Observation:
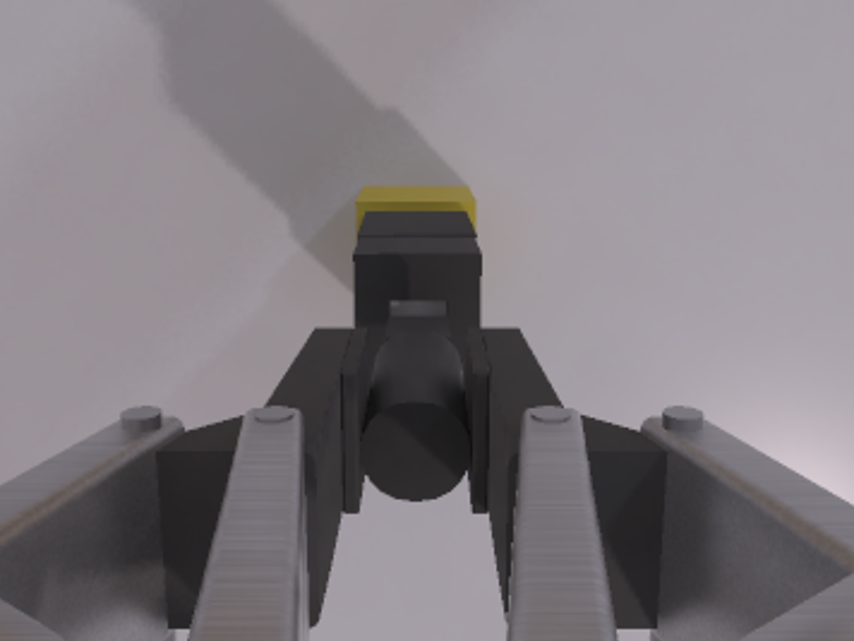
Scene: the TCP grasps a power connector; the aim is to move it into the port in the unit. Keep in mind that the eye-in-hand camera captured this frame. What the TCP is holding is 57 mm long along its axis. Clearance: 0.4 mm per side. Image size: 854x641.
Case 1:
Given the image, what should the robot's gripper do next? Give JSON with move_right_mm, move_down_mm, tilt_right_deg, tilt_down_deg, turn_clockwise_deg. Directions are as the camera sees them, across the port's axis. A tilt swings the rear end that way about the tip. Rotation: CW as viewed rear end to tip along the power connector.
{"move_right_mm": 0.1, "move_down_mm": 0.2, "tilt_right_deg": 1, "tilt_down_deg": 0, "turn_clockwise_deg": 0}
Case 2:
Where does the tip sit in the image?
(418, 347)
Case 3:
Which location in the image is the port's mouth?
(418, 331)
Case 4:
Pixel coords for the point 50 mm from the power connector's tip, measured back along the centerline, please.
(416, 434)
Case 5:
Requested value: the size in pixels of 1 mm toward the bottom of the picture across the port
4.4
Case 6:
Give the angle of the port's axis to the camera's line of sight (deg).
14.7°
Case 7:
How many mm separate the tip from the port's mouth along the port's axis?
Can't tell exactly when looking along the axis: probably 0 to 17 mm. A side view would settle it.
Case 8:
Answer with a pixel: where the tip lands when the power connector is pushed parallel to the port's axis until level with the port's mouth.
(418, 331)
